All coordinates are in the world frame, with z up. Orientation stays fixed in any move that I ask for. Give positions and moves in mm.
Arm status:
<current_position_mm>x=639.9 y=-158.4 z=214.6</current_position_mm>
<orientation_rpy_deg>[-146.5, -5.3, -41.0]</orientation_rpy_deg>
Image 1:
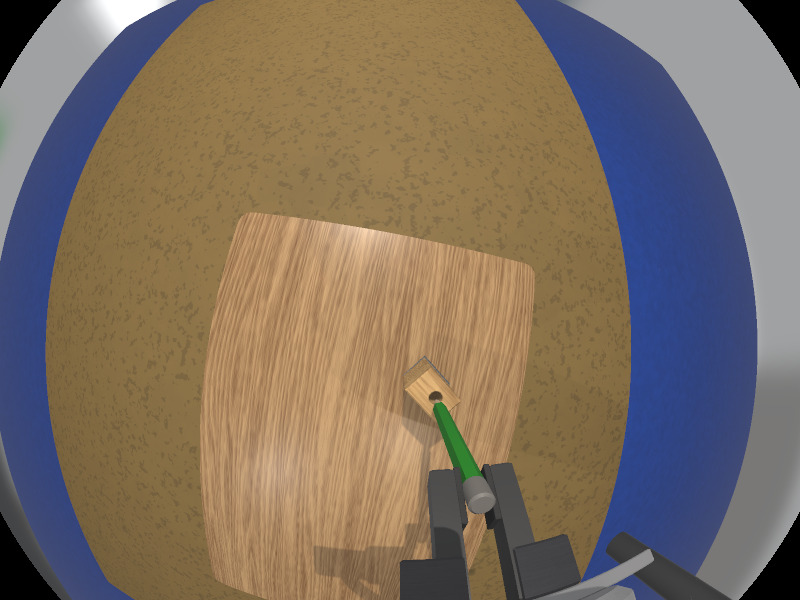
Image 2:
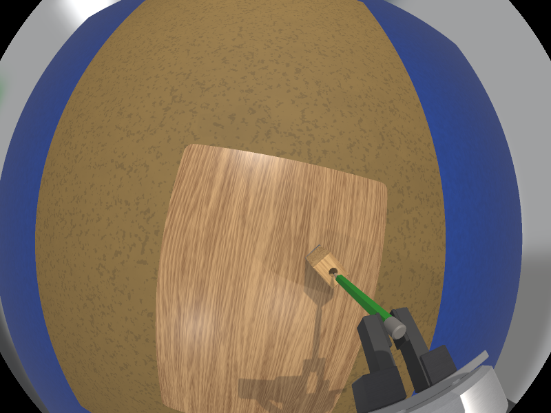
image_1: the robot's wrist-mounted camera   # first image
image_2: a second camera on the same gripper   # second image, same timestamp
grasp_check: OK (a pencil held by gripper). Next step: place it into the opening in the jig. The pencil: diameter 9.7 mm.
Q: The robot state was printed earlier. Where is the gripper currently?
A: x=639.9 y=-158.4 z=214.6

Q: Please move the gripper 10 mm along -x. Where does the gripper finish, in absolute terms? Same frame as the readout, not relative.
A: x=629.9 y=-158.4 z=214.6

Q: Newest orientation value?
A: [-146.5, -5.3, -41.0]
